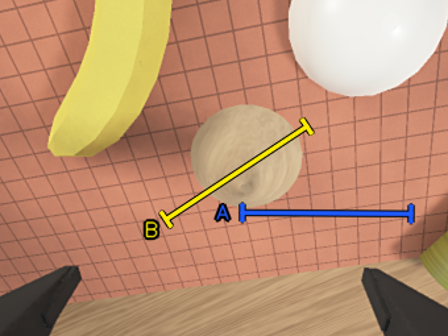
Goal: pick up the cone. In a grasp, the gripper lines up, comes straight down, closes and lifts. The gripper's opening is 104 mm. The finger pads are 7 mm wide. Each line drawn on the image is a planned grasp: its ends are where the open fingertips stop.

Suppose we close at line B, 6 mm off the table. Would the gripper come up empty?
Yes.
